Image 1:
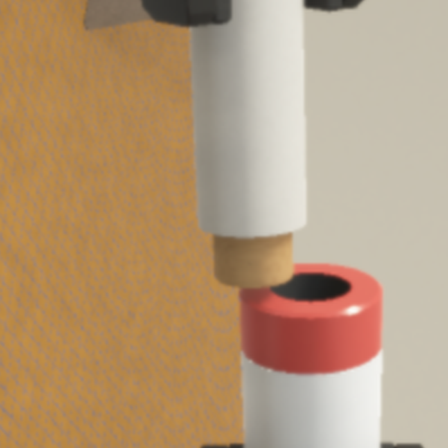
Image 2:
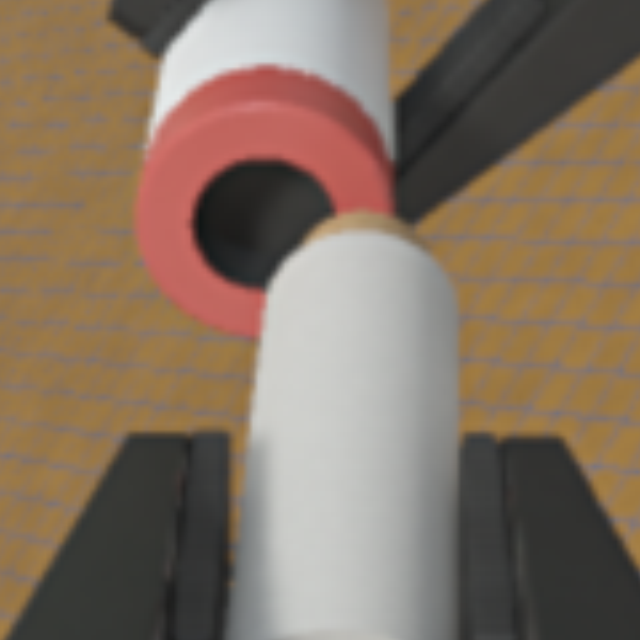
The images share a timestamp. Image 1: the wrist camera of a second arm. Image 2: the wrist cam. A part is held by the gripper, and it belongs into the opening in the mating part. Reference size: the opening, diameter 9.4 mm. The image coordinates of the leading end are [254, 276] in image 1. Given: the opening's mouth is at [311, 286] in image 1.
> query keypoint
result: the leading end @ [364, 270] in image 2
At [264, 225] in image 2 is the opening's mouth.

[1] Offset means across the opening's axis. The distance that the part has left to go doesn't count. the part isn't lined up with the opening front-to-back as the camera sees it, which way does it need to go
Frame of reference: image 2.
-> forward, toward the camera

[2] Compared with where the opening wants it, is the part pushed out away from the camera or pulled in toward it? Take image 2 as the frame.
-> Pushed out

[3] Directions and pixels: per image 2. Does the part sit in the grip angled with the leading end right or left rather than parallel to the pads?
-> right

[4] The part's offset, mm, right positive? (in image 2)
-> 6.5 mm

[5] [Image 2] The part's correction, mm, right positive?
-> -6.5 mm

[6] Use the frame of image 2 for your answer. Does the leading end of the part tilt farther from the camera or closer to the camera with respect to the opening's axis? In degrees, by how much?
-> closer, 3 degrees

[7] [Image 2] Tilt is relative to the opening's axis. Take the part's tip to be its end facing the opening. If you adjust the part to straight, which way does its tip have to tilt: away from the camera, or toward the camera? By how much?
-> Away from the camera, 3 degrees
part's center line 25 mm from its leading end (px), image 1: [246, 52]
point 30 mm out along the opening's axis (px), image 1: [310, 24]
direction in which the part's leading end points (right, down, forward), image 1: [0.01, 0.91, 0.42]
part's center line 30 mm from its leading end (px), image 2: [349, 531]
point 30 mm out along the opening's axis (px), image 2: [246, 448]
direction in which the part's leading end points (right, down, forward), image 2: [0.01, -0.49, 0.87]
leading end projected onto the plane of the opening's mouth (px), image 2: [364, 256]
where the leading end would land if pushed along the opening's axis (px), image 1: [254, 294]

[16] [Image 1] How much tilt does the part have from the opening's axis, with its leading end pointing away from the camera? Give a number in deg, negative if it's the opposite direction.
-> -4
